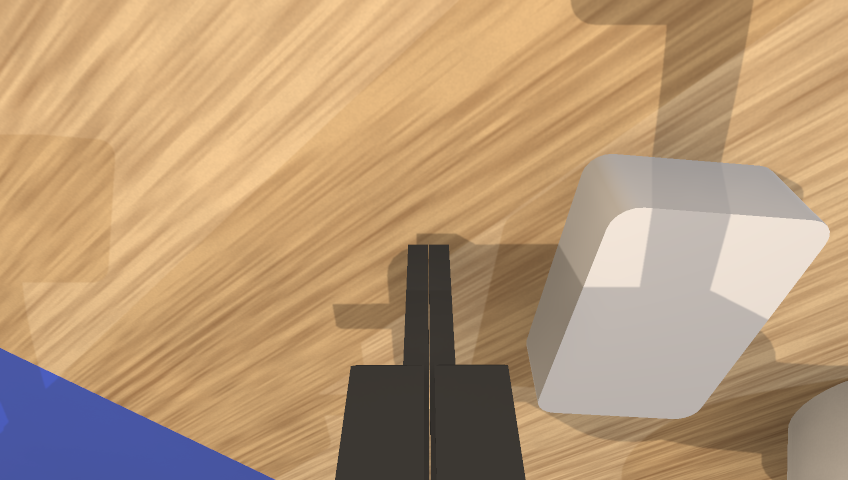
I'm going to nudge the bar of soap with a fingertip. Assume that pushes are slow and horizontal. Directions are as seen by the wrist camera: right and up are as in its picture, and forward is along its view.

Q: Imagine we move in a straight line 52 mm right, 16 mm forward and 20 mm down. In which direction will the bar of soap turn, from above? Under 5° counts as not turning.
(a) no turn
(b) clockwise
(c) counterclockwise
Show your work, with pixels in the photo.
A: The push goes from (428, 271) to (588, 329).
In the photo, it goes mostly right.
The center of mass is at (646, 301). Projected to the push's height, it's at (639, 286).
The push's line passes below the center of mass.
Pushing right, below the center of mass, turns it counterclockwise.
Answer: c

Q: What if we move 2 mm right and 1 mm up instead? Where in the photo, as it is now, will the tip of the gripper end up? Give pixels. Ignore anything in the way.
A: (436, 266)
